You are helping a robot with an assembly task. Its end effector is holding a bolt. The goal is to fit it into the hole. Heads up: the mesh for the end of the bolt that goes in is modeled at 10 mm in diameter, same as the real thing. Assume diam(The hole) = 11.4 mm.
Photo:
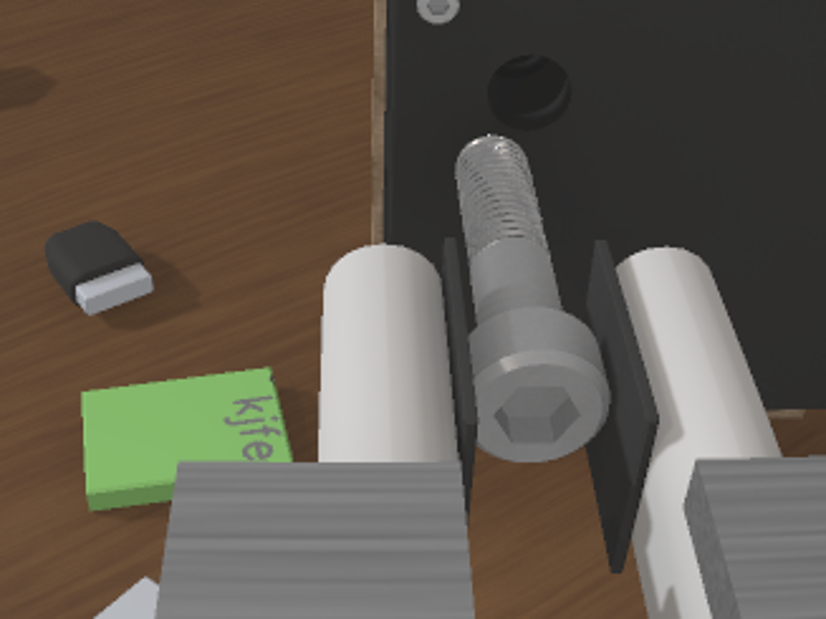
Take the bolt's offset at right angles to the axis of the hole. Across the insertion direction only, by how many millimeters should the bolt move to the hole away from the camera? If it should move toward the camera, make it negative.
-8.0 mm
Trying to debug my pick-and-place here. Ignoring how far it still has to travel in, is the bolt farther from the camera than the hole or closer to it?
Farther
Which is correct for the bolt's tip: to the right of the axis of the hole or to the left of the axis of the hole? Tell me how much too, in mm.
7.2 mm left
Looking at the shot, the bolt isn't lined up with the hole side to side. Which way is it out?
Left
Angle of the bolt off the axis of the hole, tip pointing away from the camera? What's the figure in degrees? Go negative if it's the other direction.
0.0
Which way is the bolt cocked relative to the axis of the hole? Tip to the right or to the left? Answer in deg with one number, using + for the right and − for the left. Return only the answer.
0.0
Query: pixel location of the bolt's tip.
(491,165)
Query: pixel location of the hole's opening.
(529,93)
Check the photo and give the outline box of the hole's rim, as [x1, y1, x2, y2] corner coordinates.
[487, 55, 571, 130]
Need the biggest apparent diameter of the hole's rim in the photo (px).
85
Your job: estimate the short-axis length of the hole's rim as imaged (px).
75
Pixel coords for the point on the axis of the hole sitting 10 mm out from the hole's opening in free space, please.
(539,129)
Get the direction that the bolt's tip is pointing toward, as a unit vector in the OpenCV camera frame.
[0.00, -0.64, 0.77]
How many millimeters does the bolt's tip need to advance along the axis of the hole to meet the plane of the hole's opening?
2.7 mm
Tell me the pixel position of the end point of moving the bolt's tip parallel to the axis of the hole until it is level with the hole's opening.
(489,155)
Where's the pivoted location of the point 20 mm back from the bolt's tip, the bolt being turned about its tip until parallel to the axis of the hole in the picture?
(507,248)
